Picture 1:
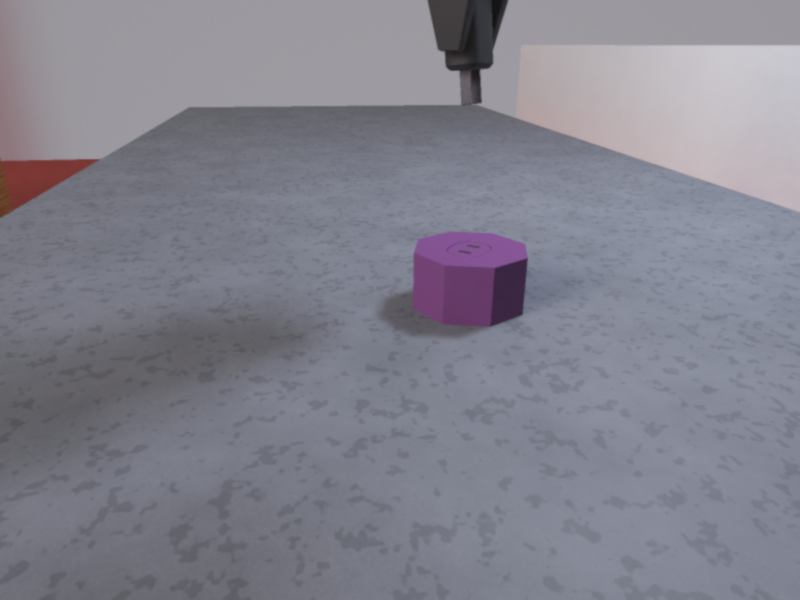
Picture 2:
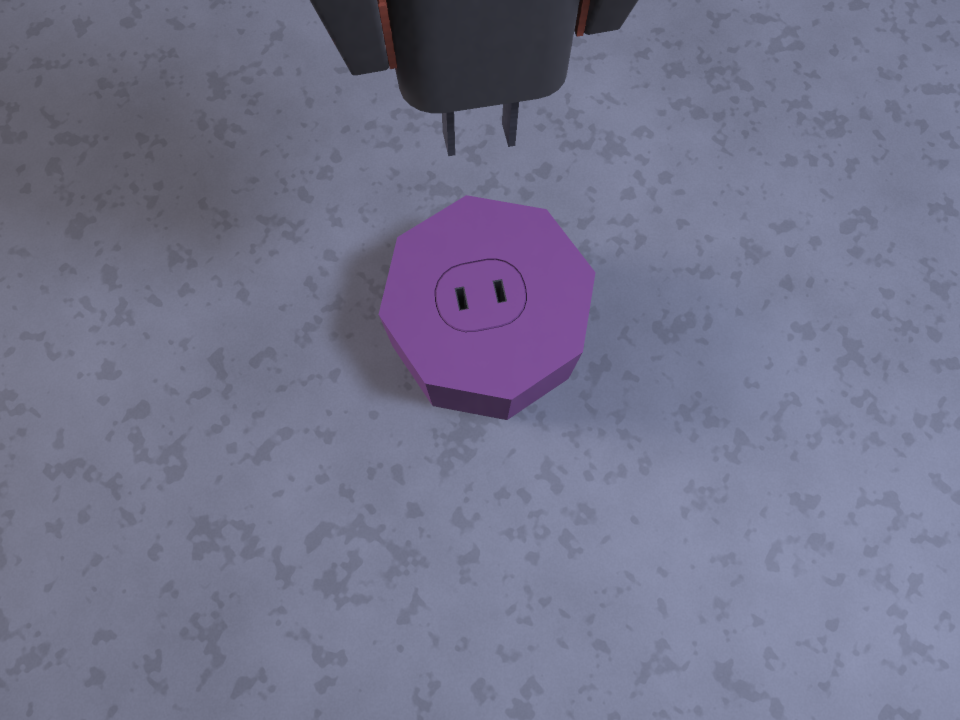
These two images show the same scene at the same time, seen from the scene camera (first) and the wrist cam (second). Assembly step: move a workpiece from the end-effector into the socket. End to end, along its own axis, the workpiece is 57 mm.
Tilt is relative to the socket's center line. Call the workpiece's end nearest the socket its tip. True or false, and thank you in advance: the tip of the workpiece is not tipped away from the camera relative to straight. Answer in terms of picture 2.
True
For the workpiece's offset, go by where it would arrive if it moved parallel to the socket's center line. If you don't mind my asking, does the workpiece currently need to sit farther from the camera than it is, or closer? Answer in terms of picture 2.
closer
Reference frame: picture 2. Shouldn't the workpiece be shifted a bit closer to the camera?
Yes
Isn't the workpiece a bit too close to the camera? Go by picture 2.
No
